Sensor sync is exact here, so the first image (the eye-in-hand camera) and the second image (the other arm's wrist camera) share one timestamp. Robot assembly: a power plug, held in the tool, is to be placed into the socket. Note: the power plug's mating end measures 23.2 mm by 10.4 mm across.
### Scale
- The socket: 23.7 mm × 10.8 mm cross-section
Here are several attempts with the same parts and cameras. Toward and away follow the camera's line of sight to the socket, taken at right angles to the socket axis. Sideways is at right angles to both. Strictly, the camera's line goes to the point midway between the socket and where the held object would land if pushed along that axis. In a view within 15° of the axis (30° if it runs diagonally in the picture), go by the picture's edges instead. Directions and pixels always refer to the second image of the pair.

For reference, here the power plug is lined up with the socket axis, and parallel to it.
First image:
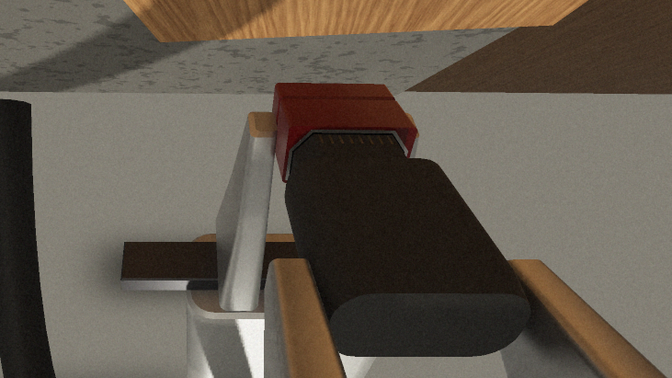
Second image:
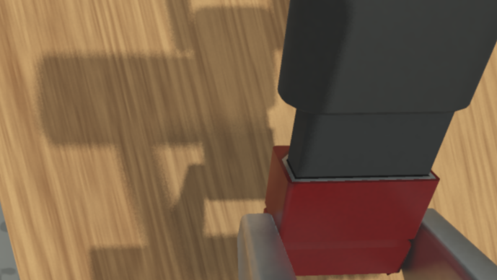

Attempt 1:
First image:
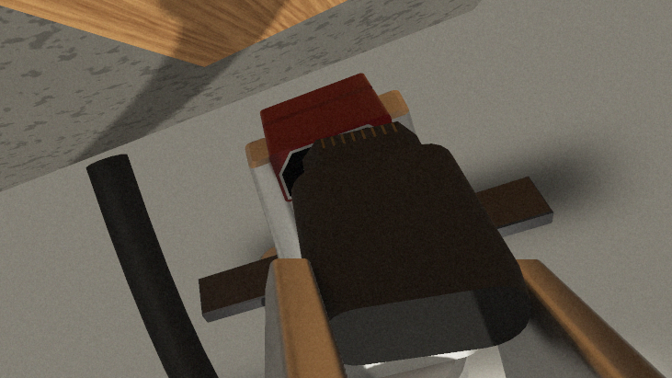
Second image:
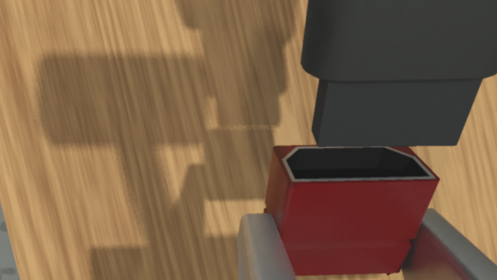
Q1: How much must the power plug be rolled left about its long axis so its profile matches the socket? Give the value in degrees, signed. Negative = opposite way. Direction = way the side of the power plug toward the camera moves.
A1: -6
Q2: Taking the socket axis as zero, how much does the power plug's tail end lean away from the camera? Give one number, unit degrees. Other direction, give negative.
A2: -2
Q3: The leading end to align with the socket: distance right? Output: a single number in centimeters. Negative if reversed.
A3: -0.28
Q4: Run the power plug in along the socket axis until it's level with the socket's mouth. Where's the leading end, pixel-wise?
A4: [370, 153]
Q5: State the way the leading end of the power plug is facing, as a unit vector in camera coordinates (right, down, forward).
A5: [0.05, 0.79, 0.61]
